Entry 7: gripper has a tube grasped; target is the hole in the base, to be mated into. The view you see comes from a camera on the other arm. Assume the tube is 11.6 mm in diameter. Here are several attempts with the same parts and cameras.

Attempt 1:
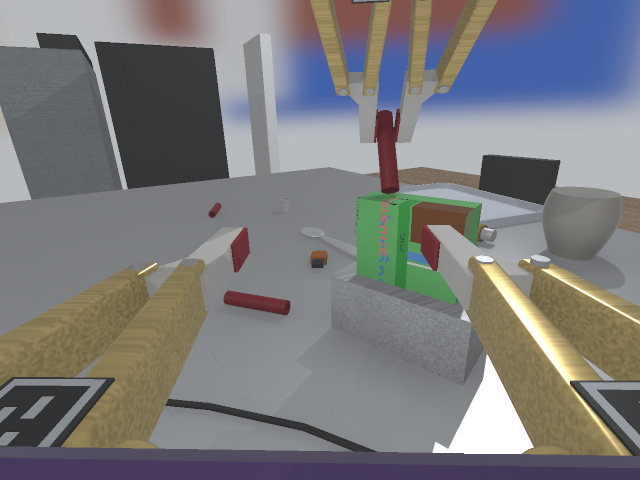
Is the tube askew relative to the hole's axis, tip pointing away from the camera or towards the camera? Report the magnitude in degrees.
Towards, 33 deg
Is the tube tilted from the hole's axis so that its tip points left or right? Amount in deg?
Right, 7 deg
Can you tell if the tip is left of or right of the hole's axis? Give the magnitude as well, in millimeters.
Right, 3 mm
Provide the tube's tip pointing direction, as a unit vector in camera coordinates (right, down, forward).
[0.03, 0.97, -0.23]

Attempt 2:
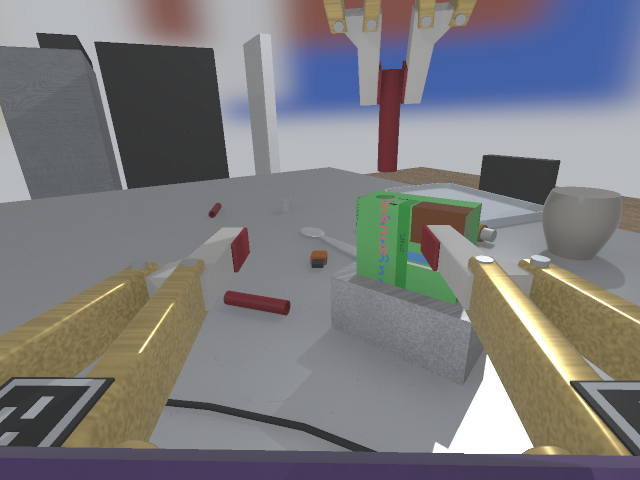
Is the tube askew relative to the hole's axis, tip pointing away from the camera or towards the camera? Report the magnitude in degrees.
Away, 3 deg
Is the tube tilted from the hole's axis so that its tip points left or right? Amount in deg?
0 deg
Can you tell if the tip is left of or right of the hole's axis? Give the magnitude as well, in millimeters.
0 mm
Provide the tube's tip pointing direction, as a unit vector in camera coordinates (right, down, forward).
[0.04, 0.92, 0.40]
